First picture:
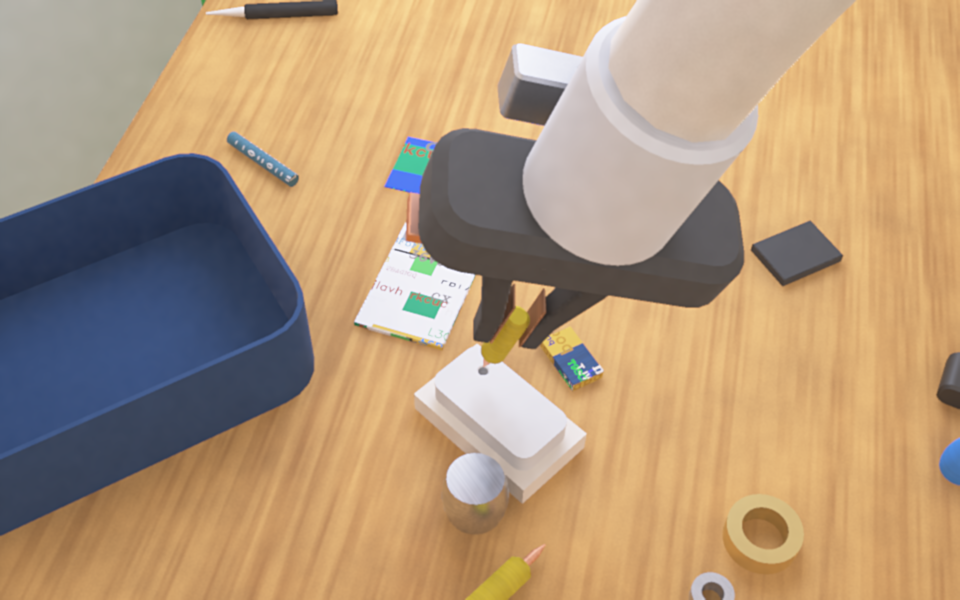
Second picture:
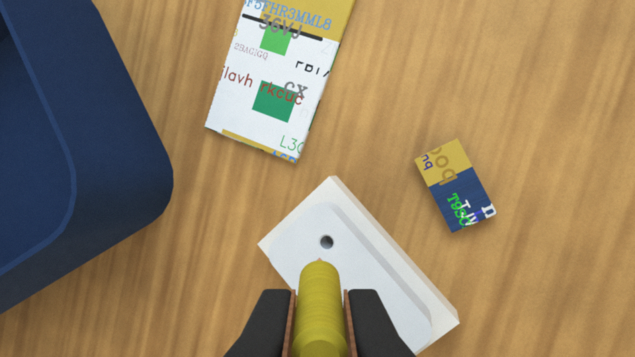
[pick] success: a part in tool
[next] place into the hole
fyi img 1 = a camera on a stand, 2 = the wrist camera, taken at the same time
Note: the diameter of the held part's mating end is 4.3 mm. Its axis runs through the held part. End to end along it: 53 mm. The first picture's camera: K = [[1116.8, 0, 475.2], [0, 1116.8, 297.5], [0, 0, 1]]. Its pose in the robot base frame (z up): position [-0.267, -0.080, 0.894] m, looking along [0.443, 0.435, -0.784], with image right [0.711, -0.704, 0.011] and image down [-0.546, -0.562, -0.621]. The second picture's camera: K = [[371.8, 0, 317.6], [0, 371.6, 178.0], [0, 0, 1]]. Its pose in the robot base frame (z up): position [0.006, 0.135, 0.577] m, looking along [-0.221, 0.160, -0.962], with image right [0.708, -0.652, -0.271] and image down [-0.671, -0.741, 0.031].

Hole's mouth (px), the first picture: (483, 370)
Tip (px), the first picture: (483, 366)
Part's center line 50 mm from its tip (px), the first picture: (515, 319)
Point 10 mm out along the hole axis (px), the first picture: (483, 358)
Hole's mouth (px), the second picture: (326, 242)
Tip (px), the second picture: (319, 258)
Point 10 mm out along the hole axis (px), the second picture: (319, 248)
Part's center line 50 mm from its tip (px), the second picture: (319, 347)
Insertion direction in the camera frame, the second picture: [0.27, -0.03, 0.96]
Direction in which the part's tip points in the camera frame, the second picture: [0.00, -0.19, 0.98]
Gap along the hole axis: 0.90 cm
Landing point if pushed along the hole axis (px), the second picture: (325, 252)
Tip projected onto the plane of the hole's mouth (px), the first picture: (483, 377)
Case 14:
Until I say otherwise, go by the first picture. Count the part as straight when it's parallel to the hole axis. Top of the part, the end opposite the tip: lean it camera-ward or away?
Away
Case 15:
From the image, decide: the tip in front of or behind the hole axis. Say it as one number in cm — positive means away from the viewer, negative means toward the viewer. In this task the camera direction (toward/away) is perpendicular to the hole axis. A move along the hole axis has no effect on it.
-0.38
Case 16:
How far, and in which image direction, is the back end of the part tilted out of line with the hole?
16° to the right
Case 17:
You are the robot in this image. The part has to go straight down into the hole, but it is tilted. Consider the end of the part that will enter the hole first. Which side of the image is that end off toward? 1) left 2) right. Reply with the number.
1
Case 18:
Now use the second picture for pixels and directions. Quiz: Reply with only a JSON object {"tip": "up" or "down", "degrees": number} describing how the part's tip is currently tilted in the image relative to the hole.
{"tip": "up", "degrees": 9}
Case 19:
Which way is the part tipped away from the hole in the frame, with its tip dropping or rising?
rising
